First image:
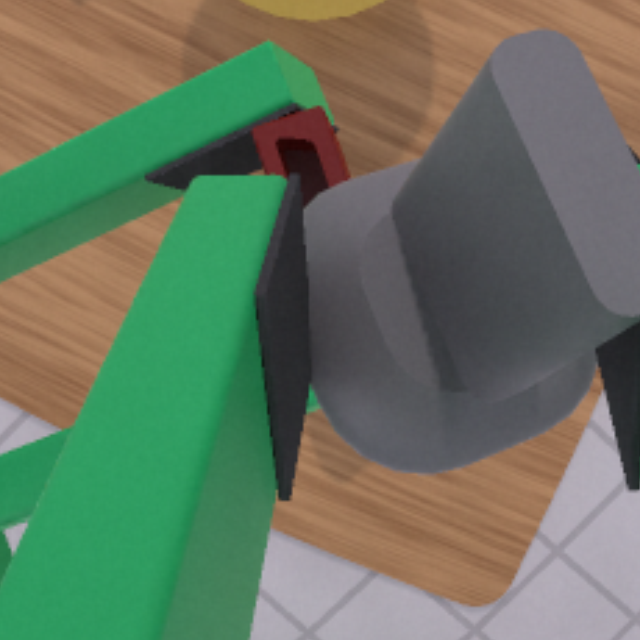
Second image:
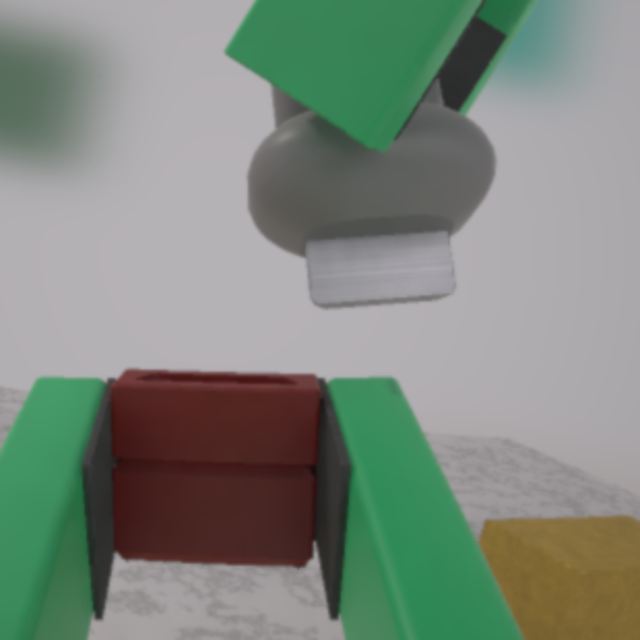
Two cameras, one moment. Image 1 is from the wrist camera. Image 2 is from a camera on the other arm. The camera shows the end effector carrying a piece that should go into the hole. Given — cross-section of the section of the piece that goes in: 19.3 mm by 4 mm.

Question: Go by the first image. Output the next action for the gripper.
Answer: Tilt the piece's back end 16° left and 12° down in the image, pivoting on its tip. Turn it 3° clockwise, as seen from its back end. Move the piece 0.0121 m left and 0.0180 m up in the image. Then push it straight in.
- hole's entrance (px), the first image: (315,205)
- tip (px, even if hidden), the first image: (404,343)
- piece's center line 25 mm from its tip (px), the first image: (465,285)
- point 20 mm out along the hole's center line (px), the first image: (295,179)
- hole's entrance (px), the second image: (217,378)
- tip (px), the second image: (383,301)
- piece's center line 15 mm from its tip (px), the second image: (369,193)
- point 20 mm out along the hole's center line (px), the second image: (219,218)
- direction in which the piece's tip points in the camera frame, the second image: [0.06, 0.96, -0.28]
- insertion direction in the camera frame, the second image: [-0.01, 1.00, 0.05]
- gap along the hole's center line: 0.0095 m
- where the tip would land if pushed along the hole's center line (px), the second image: (380,373)
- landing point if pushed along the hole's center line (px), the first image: (407,345)
